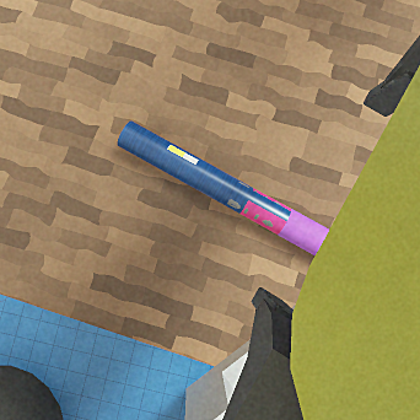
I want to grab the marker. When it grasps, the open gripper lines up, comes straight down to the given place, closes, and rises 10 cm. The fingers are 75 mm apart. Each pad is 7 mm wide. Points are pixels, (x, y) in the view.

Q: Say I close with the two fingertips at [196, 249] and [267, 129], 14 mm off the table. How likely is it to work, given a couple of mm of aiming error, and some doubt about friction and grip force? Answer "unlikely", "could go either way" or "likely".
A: unlikely
